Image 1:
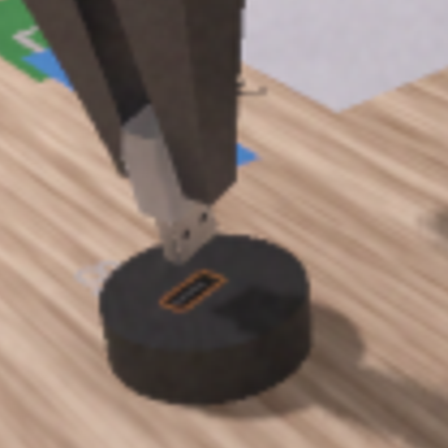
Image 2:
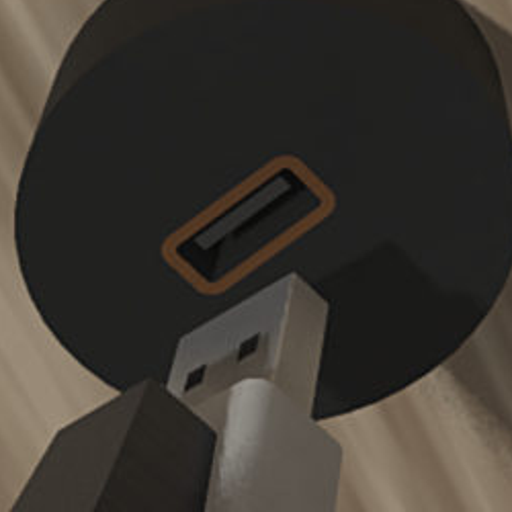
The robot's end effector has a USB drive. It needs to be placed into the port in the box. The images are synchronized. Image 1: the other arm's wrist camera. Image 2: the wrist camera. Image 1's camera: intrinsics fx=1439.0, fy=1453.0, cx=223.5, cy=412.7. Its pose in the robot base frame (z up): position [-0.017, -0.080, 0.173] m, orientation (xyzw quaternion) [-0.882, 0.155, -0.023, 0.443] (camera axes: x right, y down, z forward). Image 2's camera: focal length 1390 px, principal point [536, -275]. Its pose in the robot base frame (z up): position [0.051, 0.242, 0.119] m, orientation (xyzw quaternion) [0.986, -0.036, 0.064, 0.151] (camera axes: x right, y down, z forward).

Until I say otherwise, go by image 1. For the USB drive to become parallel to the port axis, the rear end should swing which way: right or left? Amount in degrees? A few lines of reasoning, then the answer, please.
Leading end at [192, 245]
20 mm back along its center line: [171, 164]
If it were straight, that would be at [180, 155]
The difference has a component of 10.9 px left
At about 5.22 px/mm, that's 10.9 / 5.22 = 2.1 mm
Its rear end leans asin(2.1 / 20) = 6° that way, so its leading end points right
Answer: 6° right

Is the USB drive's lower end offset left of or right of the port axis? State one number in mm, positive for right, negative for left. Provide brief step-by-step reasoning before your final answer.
Leading end at [192, 245], port at [192, 291]
Gap along the axis ≈ 11.0 mm
Pushed straight in, it lands at [198, 291]
Its miss has a component of 5.6 px right
Scale that way ≈ 4.86 px/mm
Offset = 5.6 / 4.86 = 1.2 mm
Answer: 1.2

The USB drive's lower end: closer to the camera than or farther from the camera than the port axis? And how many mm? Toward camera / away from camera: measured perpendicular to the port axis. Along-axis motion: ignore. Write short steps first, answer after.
Image 1: leading end at [192, 245], port at [192, 291]
Image 2: leading end at [254, 320], port at [248, 225]
Let g be the gap along the axis, d the offset away from image 1's camera, and s the offset to the right in image 1
s ≈ 1.2 mm
In image 1 it looks 9.0 mm out along the axis: 0.84 g + 0.54 d = 9.0
In image 2 it looks 7.1 mm out along the axis: 0.6 g - 0.8 d + 0.02 s = 7.1
Solving: g = 11.1 mm, d = -0.5 mm
Answer: 0.5 mm closer

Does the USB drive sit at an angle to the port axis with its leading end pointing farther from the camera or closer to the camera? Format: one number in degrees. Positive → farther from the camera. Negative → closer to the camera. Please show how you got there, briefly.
Leading end at [192, 245]
20 mm back along its center line: [171, 164]
If it were straight, that would be at [180, 155]
The difference has a component of 6.3 px closer to the camera
At about 2.45 px/mm, that's 6.3 / 2.45 = 2.6 mm
Its rear end leans asin(2.6 / 20) = 7° that way, so its leading end points farther from the camera
Answer: 7
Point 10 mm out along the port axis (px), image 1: [186, 248]
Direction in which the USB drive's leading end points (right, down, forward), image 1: [0.19, 0.69, 0.70]
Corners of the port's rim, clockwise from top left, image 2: [172, 248], [286, 164], [324, 202], [211, 285]
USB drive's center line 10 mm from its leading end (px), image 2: [230, 429]
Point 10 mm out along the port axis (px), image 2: [241, 304]
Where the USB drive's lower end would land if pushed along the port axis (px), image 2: [261, 232]

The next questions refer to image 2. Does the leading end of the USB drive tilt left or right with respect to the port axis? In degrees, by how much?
6° right

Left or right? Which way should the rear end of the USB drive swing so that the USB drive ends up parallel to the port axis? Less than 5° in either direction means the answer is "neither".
Right

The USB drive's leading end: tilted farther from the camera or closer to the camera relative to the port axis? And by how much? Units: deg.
7° closer

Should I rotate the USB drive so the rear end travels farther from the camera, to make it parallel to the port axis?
No
